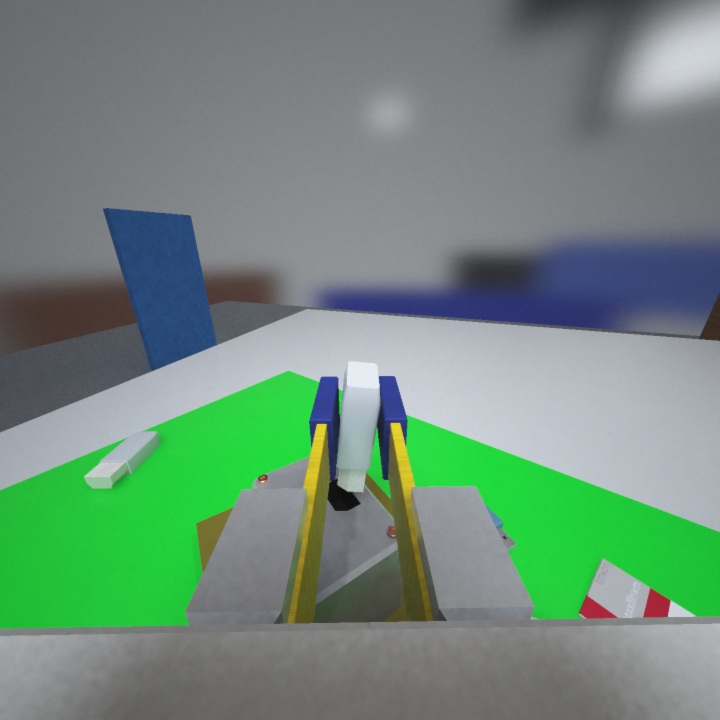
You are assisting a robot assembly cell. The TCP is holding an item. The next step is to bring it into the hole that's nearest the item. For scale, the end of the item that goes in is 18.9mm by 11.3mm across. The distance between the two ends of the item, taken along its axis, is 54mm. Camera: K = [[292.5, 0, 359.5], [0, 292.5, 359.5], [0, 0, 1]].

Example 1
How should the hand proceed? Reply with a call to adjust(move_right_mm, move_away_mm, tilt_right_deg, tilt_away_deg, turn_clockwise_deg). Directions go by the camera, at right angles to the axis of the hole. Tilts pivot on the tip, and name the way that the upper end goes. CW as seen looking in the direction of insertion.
adjust(-5.5, -0.2, -6, 7, -32)

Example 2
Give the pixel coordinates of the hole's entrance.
(339, 495)

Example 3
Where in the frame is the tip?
(350, 473)

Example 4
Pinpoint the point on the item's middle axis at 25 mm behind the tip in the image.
(355, 432)

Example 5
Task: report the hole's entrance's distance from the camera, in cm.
15.3 cm

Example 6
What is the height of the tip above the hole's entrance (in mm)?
12.2

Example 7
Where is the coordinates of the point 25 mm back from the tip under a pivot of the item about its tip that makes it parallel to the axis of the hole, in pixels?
(349, 428)

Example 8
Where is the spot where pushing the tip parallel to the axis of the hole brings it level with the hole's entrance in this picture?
(351, 494)

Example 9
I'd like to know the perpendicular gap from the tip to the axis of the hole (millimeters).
5.5
